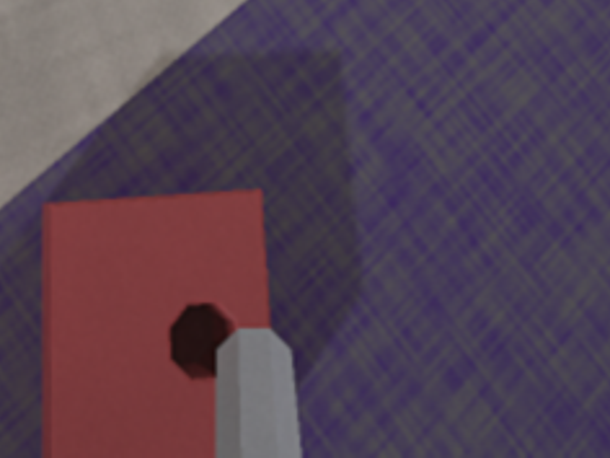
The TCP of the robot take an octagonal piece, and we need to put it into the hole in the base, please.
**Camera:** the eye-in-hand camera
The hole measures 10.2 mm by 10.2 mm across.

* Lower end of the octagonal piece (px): [253, 365]
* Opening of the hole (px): [203, 340]
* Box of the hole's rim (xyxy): [170, 302, 236, 380]

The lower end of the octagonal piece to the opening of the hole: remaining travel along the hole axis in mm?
Unclear when looking along the axis: roughly 23 to 45 mm. A side view would help.
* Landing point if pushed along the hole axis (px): [203, 338]
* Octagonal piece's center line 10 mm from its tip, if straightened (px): [272, 375]
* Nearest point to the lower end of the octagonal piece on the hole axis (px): [254, 368]

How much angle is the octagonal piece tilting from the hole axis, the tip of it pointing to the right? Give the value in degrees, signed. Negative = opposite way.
10.6

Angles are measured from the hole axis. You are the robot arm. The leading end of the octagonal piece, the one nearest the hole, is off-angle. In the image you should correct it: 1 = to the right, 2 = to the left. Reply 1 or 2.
2

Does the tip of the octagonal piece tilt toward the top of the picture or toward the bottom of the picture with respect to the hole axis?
Up

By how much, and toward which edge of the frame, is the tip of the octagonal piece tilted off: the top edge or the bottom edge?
23.7° toward the top edge
